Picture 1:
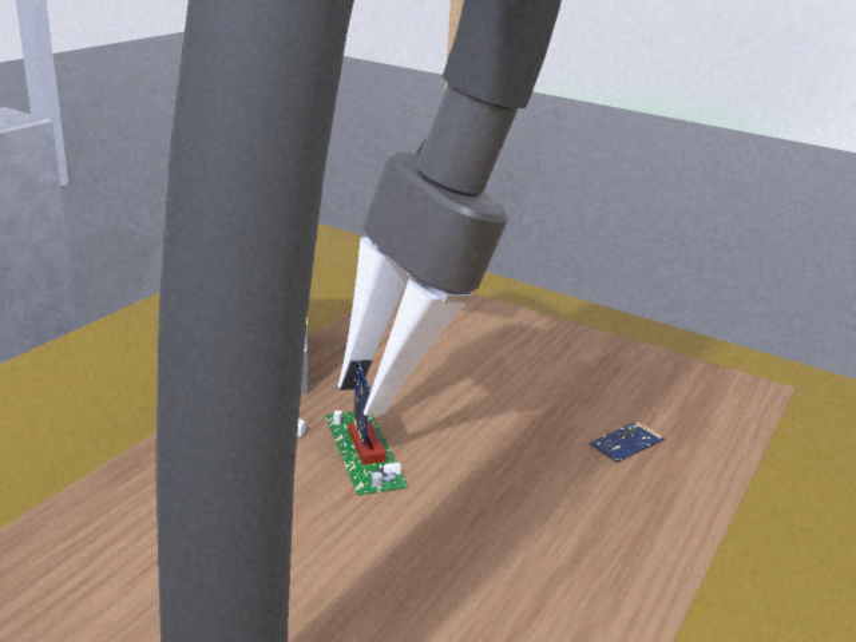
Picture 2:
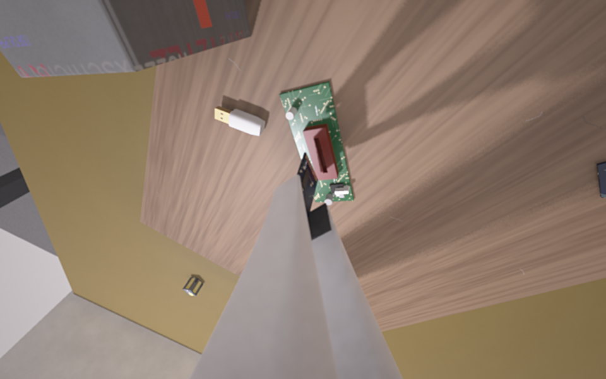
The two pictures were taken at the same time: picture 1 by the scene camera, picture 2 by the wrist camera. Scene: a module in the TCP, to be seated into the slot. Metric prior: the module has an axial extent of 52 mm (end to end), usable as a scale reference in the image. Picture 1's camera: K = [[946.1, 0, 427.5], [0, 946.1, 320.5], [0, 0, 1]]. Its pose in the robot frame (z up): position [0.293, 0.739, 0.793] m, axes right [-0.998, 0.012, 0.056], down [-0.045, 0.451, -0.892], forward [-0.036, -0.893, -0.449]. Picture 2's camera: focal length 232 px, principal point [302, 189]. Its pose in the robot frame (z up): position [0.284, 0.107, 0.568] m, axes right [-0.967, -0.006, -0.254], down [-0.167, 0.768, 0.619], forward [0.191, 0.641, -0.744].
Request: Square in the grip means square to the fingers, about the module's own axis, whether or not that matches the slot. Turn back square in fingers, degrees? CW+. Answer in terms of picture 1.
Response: -17°
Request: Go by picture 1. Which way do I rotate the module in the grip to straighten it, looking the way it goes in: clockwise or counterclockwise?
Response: counterclockwise
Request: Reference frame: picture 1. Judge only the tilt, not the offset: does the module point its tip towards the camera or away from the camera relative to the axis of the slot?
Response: Away
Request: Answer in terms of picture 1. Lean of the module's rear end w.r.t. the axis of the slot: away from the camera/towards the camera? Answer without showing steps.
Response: Towards
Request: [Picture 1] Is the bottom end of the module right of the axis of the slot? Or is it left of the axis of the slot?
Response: Left
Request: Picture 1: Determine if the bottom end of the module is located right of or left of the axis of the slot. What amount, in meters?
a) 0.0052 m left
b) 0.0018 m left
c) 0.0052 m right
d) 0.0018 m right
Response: a
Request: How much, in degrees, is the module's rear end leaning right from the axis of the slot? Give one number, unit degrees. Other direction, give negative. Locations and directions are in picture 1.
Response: +1
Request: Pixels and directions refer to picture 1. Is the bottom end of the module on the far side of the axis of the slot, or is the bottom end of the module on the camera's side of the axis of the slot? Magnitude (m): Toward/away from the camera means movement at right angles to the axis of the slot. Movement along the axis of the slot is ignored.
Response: Camera's side, 0.0047 m
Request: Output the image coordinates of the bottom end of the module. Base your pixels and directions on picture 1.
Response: [359, 432]
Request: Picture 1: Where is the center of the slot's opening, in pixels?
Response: [366, 437]
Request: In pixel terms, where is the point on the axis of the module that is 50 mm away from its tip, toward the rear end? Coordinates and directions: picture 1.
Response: [362, 376]
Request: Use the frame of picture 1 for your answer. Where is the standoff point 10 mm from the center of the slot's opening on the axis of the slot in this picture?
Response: [367, 425]
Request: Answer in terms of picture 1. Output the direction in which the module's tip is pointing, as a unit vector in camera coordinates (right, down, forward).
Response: [-0.09, 0.80, 0.59]
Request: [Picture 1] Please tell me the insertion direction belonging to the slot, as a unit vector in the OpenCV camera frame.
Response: [-0.06, 0.89, 0.45]
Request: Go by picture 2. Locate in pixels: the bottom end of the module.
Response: [311, 166]
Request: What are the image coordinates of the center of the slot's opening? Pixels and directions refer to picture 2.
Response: [320, 156]
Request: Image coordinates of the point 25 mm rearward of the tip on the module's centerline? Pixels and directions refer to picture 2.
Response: [303, 193]
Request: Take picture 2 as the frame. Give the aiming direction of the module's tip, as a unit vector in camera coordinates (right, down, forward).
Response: [0.22, -0.75, 0.63]
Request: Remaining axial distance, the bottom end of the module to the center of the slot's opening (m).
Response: 0.0075 m
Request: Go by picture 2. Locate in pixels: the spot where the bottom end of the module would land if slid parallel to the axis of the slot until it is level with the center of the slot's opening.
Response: [313, 161]
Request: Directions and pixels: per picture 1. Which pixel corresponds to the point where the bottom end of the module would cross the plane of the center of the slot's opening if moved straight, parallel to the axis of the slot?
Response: [359, 441]
